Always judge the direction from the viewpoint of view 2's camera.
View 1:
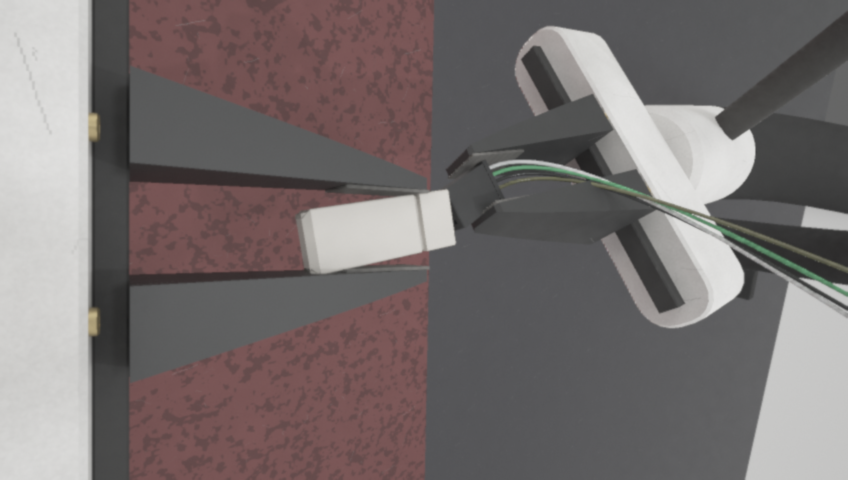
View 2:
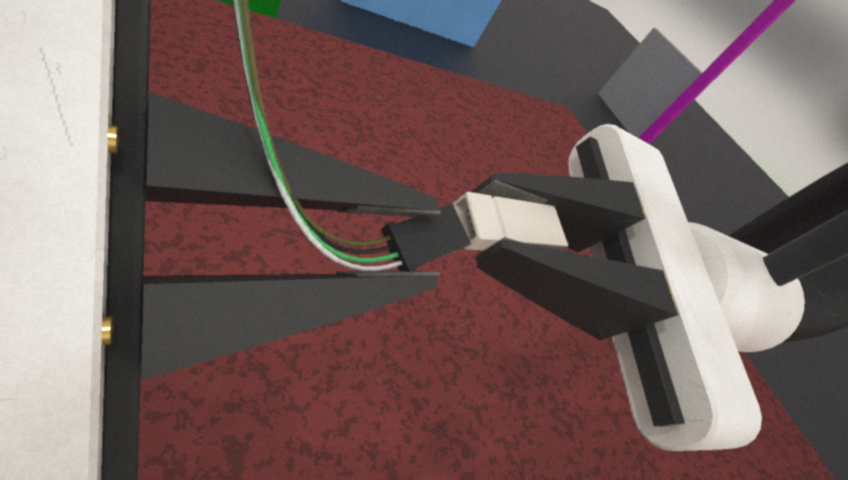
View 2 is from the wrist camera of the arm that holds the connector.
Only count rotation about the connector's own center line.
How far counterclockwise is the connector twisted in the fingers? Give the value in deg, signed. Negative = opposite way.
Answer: 16.2
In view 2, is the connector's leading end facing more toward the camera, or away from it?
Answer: away
